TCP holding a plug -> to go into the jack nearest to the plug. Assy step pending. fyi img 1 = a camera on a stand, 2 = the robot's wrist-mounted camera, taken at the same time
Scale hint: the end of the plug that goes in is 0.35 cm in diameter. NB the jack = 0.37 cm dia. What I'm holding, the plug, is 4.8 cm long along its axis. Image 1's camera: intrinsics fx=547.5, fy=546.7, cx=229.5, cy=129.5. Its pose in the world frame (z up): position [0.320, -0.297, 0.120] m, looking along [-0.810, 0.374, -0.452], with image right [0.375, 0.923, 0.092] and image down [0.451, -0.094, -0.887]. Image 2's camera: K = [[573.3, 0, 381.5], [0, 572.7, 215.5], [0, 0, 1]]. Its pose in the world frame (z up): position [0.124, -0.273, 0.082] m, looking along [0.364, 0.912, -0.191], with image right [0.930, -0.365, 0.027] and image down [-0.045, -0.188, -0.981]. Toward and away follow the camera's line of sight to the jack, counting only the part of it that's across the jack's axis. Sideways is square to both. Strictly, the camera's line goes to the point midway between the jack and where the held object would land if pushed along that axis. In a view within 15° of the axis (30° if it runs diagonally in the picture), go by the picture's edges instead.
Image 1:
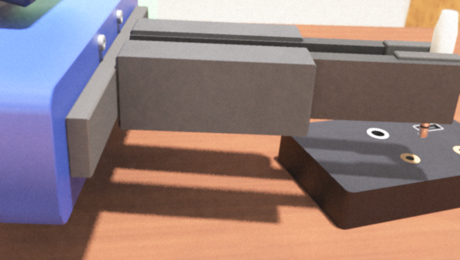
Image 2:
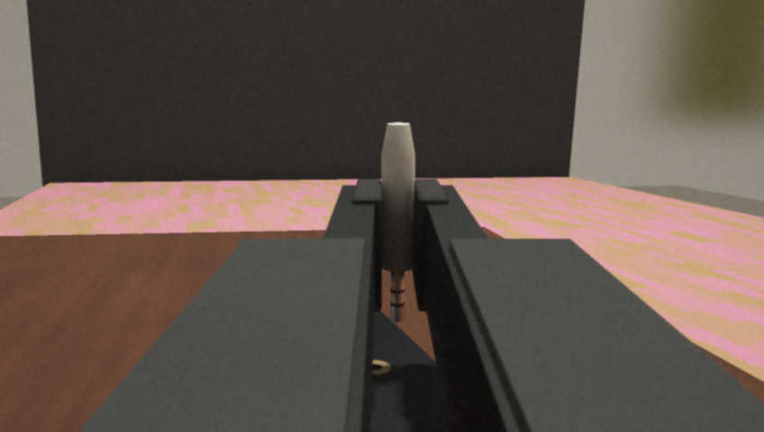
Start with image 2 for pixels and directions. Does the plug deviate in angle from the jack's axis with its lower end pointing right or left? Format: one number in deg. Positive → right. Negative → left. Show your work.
Lower end at (397,320)
30 mm back along its center line: (398,202)
If it were straight, that would be at (401,201)
The difference has a component of 3.4 px left
At about 4.23 px/mm, that's 3.4 / 4.23 = 0.8 mm
Its top leans asin(0.8 / 30) = 2° that way, so its lower end points right
Answer: 2
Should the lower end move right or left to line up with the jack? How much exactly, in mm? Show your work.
Lower end at (397,320), jack at (375,367)
Gap along the axis ≈ 12.5 mm
Pushed straight in, it lands at (395,367)
Its miss has a component of 20.3 px right
Scale that way ≈ 3.97 px/mm
Offset = 20.3 / 3.97 = 5.1 mm
Answer: 5.1 mm left
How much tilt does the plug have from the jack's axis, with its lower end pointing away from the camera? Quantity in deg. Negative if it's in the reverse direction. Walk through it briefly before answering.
If it were straight, the plug would be seen about 69° from end-on
It's seen about 66° from end-on
Its top leans 69 - 66 = 3° closer to the camera, so its lower end points farther from the camera
Answer: 3
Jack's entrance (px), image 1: (410,158)
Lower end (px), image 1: (422,136)
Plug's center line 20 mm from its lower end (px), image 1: (432,88)
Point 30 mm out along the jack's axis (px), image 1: (429,89)
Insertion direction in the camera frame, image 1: [-0.09, 0.89, 0.45]
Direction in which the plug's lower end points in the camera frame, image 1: [-0.05, 0.90, 0.43]
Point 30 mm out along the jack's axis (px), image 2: (378,251)
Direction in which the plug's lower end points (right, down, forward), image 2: [0.00, 0.97, 0.23]
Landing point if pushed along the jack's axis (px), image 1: (414,164)
